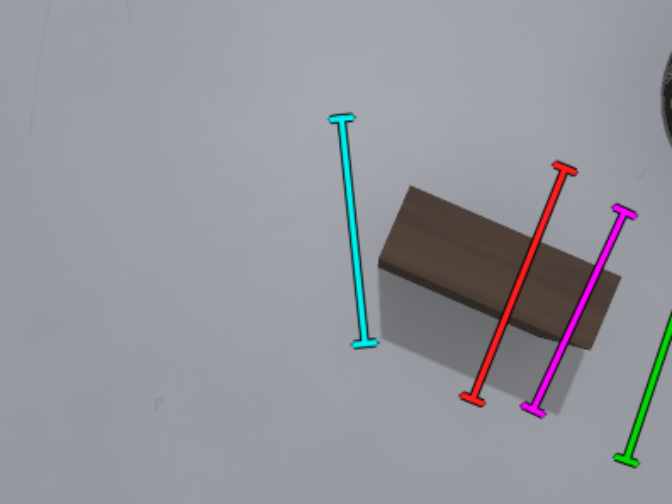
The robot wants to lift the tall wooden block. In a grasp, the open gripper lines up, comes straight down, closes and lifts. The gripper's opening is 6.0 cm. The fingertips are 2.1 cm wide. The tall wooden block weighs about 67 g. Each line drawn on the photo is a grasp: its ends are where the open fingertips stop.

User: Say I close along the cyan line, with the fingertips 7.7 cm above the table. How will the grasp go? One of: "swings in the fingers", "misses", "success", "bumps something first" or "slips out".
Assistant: slips out
